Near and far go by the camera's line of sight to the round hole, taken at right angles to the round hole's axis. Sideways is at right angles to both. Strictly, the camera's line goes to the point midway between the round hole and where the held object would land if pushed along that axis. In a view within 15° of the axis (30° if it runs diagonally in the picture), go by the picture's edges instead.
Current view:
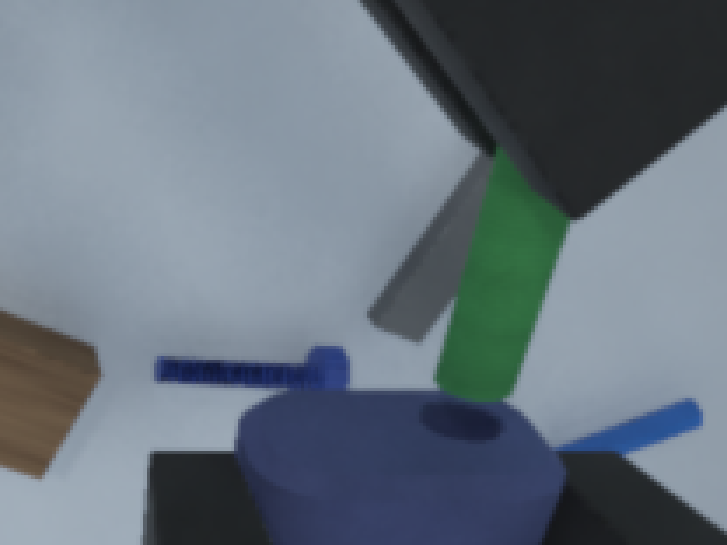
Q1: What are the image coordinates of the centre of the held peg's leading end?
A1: (473, 383)

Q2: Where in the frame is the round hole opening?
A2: (461, 420)

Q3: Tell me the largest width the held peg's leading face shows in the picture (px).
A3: 81

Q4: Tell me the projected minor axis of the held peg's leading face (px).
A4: 33

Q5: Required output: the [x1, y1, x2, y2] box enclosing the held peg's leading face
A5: [433, 366, 514, 401]

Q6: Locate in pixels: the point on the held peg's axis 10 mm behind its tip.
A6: (502, 289)

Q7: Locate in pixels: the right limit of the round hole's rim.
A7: (502, 428)

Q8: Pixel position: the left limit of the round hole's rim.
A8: (421, 411)

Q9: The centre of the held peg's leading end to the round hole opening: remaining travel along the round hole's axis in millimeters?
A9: 4.3 mm

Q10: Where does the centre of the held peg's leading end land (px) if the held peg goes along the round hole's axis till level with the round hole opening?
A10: (462, 420)
